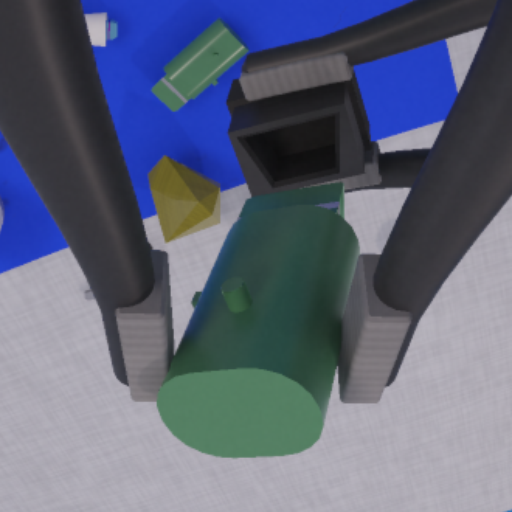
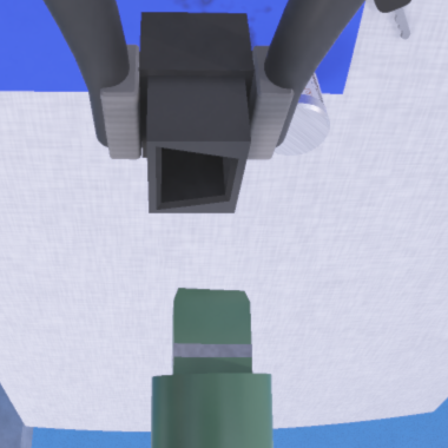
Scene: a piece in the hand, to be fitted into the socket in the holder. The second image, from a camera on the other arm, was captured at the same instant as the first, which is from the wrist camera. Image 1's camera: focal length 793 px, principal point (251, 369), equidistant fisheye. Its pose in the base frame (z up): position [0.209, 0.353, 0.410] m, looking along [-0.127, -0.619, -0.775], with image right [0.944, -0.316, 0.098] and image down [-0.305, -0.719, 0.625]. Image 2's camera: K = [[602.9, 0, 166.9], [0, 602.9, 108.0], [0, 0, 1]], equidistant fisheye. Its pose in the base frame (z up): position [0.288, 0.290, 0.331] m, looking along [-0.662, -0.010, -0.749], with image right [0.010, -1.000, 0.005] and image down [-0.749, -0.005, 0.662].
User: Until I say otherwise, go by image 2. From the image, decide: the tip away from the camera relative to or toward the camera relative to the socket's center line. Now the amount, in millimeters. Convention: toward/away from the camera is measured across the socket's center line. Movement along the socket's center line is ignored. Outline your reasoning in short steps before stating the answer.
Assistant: Image 2: tip at (208, 298), socket at (195, 181)
Image 1: tip at (304, 211), socket at (296, 152)
Let g be the gap along the axis, d the offset away from image 2's camera, and s the offset to the right in image 2
s ≈ 1.6 mm
In image 2 it looks 17.8 mm out along the axis: 0.87 g + 0.5 d = 17.8
In image 1 it looks 2.5 mm across the axis (right is positive): -0.9 d + 0.44 s = 2.5
Solving: g = 21.6 mm, d = -2.0 mm
So: toward, 2.0 mm
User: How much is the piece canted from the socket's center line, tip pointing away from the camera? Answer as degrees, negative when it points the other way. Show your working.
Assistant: Tip at (208, 298)
20 mm back along its center line: (210, 430)
If it were straight, that would be at (212, 429)
The difference has a component of 2.1 px away from the camera
At about 0.76 px/mm, that's 2.1 / 0.76 = 2.8 mm
Its tail end leans asin(2.8 / 20) = 8° that way, so its tip points toward the camera
So: -8
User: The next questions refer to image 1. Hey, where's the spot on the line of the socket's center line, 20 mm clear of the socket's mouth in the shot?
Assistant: (291, 202)
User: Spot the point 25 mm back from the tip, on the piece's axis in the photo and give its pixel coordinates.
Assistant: (276, 297)
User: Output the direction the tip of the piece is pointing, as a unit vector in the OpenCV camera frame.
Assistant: [0.23, -0.69, 0.69]
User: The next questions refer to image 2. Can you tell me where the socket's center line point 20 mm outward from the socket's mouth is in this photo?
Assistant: (198, 292)
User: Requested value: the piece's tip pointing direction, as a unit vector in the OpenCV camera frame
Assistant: [0.00, -0.88, 0.48]
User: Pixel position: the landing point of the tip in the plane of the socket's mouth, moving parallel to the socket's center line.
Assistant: (204, 175)
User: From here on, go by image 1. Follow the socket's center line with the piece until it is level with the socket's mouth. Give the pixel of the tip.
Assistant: (308, 156)
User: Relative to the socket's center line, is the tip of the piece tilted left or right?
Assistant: right
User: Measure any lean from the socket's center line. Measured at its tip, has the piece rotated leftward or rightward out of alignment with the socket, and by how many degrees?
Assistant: Rightward, 8°
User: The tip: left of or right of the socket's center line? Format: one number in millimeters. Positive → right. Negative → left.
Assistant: 2.5
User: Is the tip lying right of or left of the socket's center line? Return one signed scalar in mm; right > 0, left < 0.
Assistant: 2.5
